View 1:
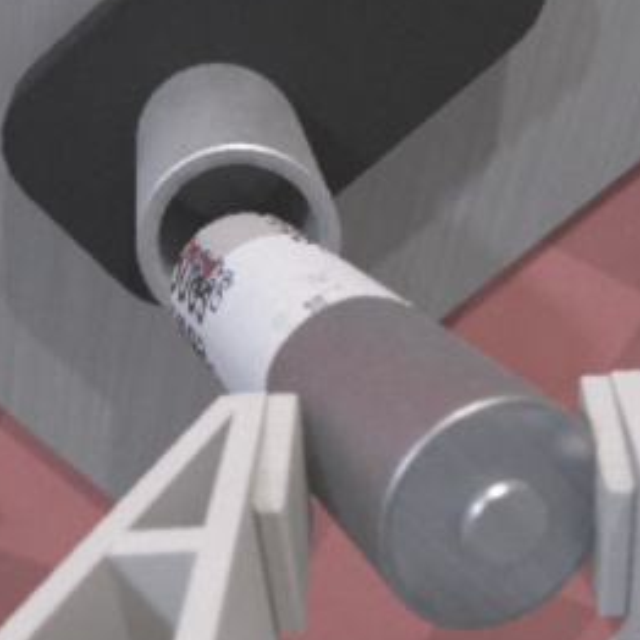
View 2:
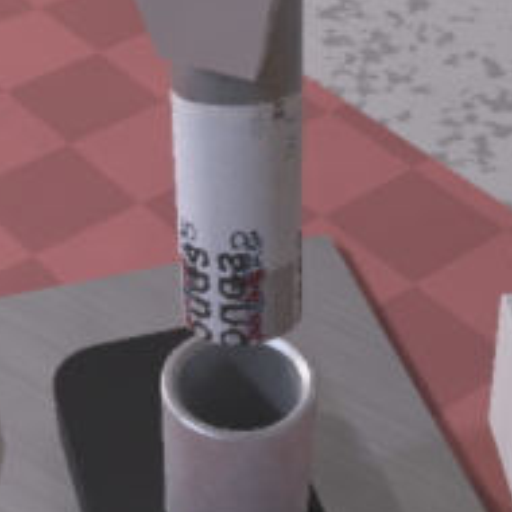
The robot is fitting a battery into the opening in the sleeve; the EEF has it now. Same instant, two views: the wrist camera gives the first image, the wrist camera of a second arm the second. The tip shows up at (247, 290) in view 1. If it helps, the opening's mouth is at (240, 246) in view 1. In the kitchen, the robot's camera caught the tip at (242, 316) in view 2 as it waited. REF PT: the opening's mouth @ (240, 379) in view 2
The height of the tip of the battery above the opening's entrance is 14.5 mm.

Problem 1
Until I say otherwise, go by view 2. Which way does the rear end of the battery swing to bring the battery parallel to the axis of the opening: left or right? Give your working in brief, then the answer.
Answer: Tip at (242, 316)
30 mm back along its center line: (237, 132)
If it were straight, that would be at (247, 157)
The difference has a component of 10.2 px left
At about 7.19 px/mm, that's 10.2 / 7.19 = 1.4 mm
Its rear end leans asin(1.4 / 30) = 3° that way, so its tip points right
Final answer: right
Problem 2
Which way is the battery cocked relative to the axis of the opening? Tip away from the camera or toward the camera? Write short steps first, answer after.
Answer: Tip at (242, 316)
30 mm back along its center line: (237, 132)
If it were straight, that would be at (247, 157)
The difference has a component of 30.2 px away from the camera
At about 4.27 px/mm, that's 30.2 / 4.27 = 7.1 mm
Its rear end leans asin(7.1 / 30) = 14° that way, so its tip points toward the camera
Final answer: toward
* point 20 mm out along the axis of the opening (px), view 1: (253, 309)
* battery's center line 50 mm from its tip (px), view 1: (416, 444)
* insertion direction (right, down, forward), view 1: [-0.19, -0.51, 0.84]
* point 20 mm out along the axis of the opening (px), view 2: (243, 288)
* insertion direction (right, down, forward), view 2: [0.00, 0.68, 0.73]
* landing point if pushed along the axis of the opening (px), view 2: (240, 380)
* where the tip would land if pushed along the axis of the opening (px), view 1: (238, 246)
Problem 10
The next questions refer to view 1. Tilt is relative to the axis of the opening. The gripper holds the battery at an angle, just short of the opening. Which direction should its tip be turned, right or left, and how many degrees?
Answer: Right, 13 degrees
